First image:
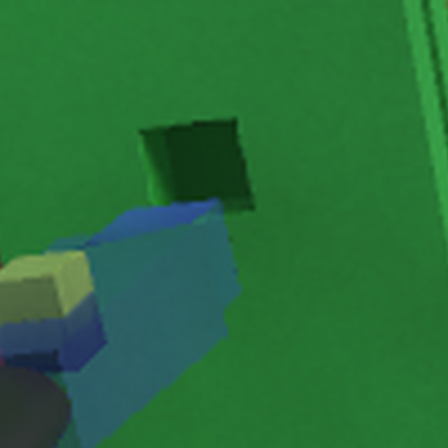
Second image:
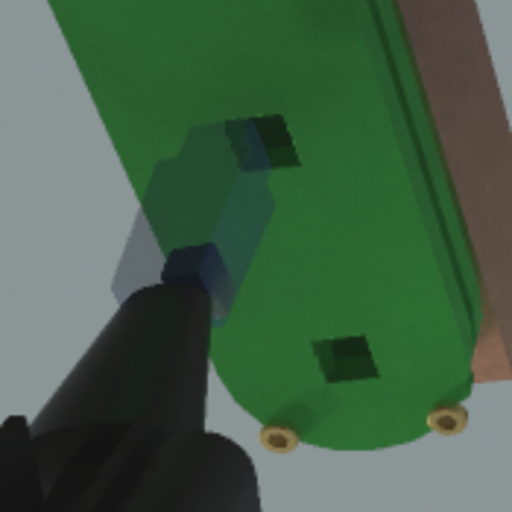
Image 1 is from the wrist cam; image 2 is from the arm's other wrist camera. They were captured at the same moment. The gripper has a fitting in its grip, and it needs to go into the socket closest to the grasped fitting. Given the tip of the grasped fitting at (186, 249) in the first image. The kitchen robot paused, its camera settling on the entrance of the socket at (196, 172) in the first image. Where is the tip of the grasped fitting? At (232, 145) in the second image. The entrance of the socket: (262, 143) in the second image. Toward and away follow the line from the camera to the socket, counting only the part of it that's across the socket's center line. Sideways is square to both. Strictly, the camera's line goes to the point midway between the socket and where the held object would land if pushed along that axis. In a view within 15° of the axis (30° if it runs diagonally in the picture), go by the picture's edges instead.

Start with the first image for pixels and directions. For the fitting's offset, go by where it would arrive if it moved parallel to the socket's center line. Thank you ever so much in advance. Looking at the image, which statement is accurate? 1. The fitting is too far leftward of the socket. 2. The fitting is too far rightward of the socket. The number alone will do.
2
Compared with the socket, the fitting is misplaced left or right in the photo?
Right
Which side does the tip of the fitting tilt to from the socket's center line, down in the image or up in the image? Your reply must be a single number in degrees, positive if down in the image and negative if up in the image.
0
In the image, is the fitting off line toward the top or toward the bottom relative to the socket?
Toward the bottom
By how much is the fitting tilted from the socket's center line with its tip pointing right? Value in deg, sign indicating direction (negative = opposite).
4
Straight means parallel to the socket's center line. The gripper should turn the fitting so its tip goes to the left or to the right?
So the tip goes to the left.
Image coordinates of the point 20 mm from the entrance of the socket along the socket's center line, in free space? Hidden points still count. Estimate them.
(115, 251)
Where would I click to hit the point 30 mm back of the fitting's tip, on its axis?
(19, 395)
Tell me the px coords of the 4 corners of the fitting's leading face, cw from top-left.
(129, 208), (221, 197), (243, 289), (151, 299)
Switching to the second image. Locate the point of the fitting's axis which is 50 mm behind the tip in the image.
(122, 418)
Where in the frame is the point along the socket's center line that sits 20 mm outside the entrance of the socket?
(216, 234)
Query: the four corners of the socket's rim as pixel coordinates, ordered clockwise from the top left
(222, 121), (282, 114), (300, 165), (242, 172)
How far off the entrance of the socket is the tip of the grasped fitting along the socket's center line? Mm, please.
6.9 mm
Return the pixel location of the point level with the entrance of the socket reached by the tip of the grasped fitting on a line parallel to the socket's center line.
(248, 116)
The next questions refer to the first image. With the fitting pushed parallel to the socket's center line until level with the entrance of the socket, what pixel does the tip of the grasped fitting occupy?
(211, 221)
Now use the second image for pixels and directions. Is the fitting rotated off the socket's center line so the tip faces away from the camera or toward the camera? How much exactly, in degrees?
away, 3 degrees
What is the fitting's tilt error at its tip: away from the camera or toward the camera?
The tip is off by 3° away from the camera.
